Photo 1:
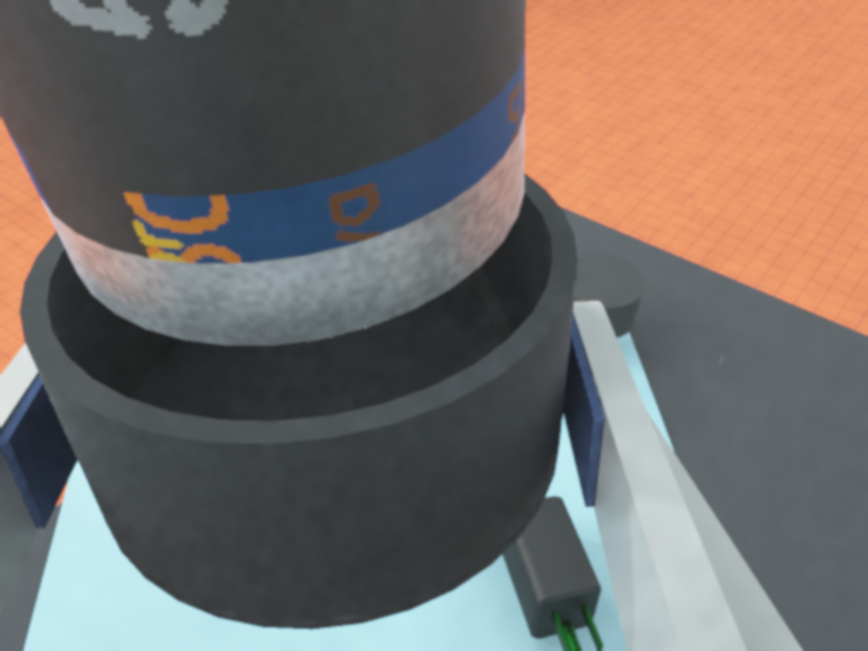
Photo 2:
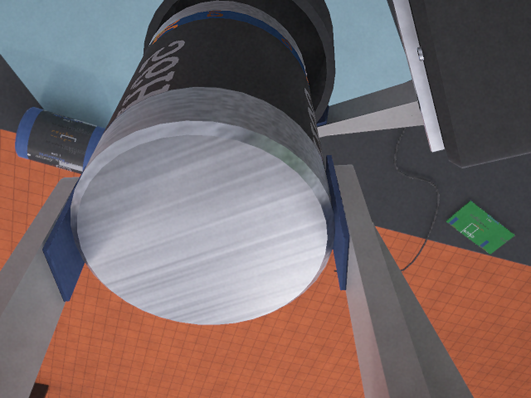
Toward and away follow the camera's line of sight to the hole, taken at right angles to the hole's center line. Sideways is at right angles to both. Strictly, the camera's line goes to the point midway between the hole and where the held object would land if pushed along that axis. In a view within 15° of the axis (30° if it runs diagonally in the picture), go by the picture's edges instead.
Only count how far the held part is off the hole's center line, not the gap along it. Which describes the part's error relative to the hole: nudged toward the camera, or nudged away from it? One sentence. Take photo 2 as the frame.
It's nudged away from the camera.
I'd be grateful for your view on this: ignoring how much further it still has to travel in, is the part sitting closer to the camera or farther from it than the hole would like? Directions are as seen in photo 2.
farther
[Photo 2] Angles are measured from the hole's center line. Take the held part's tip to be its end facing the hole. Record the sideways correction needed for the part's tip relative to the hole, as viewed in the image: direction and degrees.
Right, 5°
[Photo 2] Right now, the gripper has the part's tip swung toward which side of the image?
Left
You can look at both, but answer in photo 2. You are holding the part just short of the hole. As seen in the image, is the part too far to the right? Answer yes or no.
No
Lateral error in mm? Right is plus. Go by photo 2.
-3 mm
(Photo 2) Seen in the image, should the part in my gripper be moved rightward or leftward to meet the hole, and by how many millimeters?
Rightward, 3 mm
